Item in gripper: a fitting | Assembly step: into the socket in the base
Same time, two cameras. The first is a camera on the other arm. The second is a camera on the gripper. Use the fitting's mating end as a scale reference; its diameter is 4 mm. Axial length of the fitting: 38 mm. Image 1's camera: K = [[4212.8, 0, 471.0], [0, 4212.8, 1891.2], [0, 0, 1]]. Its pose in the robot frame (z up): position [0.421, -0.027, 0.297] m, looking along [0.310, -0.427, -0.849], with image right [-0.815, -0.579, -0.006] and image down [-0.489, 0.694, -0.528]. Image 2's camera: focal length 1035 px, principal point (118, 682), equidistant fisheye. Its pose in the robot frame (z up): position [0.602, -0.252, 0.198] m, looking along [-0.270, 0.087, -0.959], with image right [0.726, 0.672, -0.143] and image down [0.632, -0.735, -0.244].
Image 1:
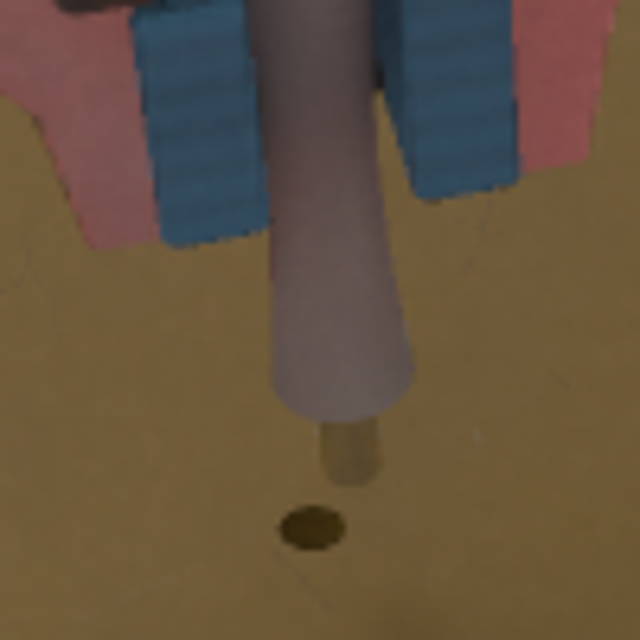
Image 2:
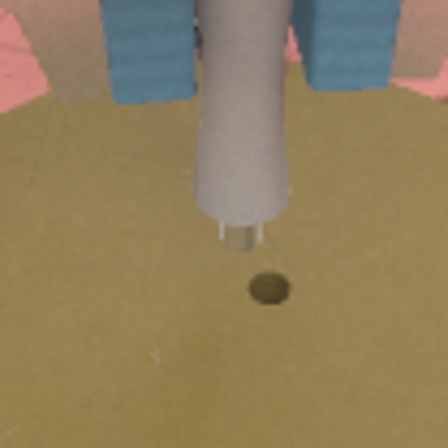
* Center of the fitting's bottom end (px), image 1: (352, 467)
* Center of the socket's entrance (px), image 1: (312, 528)
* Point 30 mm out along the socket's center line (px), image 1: (293, 129)
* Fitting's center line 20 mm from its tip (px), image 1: (324, 204)
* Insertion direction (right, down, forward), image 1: [0.01, 0.53, 0.85]
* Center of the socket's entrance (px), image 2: (269, 288)
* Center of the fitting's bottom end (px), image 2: (240, 238)
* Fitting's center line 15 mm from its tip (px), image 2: (241, 134)
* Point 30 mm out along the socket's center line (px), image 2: (260, 77)
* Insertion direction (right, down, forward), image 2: [0.14, 0.24, 0.96]
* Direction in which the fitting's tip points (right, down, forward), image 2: [0.09, 0.26, 0.96]
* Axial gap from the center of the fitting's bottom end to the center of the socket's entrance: 6.2 mm
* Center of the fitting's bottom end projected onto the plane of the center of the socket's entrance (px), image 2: (242, 275)
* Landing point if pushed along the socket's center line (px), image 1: (355, 544)
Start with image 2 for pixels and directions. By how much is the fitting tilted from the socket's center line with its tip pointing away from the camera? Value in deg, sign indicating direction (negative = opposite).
-1
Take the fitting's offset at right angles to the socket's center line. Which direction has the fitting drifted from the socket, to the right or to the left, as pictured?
It has drifted to the left.
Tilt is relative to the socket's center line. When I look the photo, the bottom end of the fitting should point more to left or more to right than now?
right
